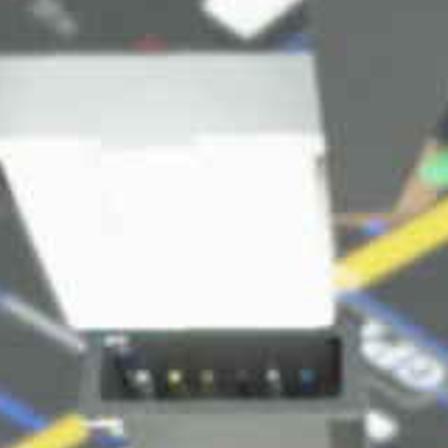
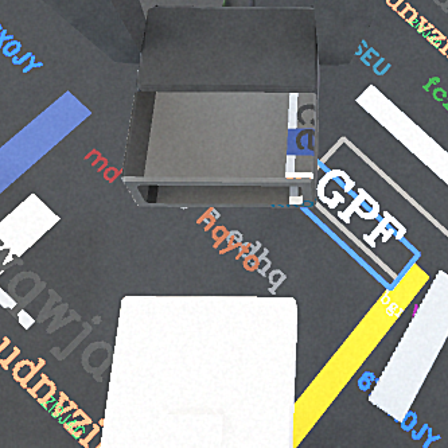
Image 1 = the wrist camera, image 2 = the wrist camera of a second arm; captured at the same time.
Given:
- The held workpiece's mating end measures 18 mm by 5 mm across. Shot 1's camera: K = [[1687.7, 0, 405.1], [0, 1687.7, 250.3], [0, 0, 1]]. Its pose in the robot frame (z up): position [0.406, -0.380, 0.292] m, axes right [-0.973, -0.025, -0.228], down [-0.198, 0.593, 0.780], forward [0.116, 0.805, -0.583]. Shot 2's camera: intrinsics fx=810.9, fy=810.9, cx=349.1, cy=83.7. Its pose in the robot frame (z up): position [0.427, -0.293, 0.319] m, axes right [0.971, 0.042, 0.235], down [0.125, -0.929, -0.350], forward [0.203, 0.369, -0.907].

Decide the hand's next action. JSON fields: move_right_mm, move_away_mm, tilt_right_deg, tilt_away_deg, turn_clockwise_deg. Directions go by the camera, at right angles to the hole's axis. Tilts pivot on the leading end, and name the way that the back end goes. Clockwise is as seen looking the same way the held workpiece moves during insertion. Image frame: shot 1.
{"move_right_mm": 0.0, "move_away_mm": 0.0, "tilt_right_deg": 0, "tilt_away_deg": 0, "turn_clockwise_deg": 0}
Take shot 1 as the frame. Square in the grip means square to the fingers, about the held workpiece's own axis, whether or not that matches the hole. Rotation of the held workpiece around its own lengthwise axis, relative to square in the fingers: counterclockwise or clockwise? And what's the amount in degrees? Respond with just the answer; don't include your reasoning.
0°
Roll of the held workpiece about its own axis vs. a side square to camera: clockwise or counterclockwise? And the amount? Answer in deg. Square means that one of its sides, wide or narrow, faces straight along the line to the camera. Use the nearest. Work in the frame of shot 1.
Clockwise, 16°
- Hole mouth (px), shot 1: [222, 367]
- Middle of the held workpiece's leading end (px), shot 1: [203, 296]
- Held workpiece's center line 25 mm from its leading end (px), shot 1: [152, 98]
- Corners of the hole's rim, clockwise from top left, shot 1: [103, 336], [343, 334], [343, 399], [98, 402]
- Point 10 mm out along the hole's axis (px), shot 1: [207, 309]
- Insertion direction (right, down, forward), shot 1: [0.01, 0.47, 0.88]
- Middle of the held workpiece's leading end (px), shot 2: [211, 302]
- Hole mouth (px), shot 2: [221, 195]
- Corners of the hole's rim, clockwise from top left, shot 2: [135, 185], [301, 186], [303, 204], [146, 203]
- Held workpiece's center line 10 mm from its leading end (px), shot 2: [202, 402]
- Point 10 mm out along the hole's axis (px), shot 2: [213, 281]
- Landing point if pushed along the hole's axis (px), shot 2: [221, 195]
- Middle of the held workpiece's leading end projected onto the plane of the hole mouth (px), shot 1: [222, 367]
